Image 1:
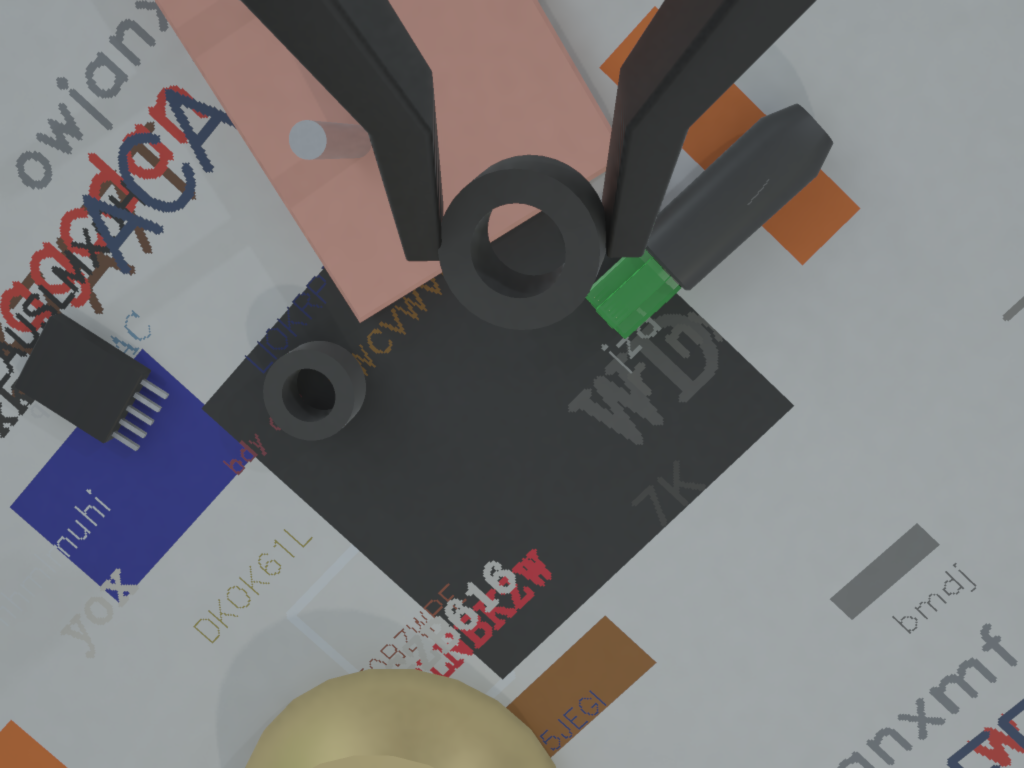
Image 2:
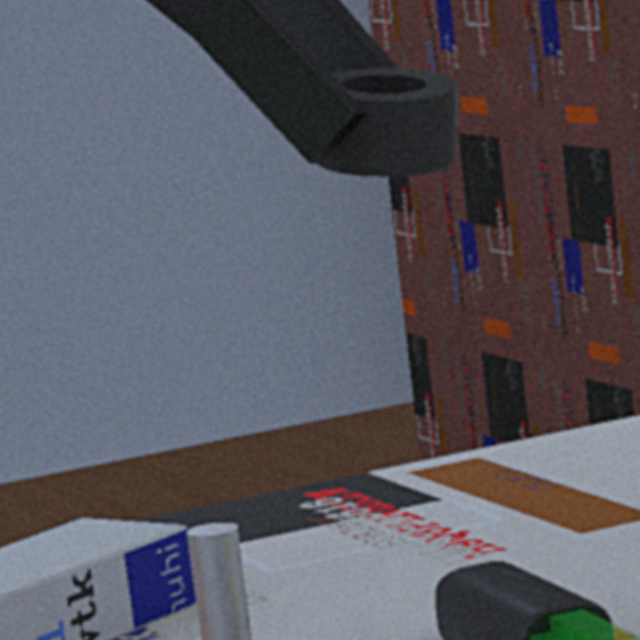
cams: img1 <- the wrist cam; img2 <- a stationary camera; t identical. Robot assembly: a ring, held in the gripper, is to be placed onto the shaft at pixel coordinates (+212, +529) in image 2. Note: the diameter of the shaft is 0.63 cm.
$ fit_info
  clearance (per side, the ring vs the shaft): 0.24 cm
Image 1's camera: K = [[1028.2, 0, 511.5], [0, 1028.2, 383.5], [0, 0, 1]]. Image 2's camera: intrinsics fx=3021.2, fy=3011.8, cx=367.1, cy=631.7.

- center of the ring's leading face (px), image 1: [532, 231]
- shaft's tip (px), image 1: [307, 139]
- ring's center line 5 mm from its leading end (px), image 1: [525, 241]
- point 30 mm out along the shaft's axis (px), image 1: [241, 138]
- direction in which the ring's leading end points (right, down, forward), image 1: [0.18, -0.37, 0.91]
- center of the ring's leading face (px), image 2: [384, 159]
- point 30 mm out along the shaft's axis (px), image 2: [180, 292]
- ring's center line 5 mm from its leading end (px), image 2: [384, 122]
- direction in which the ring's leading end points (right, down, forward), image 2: [0.00, 0.92, 0.39]
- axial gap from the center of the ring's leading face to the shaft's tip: 39.6 mm
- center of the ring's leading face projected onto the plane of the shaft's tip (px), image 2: [417, 452]
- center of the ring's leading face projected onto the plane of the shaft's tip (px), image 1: [552, 212]
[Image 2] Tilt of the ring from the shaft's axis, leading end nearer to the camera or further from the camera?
further
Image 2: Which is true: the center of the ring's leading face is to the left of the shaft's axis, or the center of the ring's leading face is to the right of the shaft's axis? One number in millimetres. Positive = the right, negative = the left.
+27.5
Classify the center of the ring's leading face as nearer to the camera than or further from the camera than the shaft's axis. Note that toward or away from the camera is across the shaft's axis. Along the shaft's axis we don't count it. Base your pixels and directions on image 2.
further
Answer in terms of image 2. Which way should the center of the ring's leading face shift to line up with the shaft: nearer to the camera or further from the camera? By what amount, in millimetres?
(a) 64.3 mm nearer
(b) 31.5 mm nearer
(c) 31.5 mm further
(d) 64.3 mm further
b
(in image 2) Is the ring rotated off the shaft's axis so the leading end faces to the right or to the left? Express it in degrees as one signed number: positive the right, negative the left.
-6.0
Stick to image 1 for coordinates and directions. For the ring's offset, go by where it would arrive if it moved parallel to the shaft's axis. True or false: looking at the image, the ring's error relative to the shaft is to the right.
True
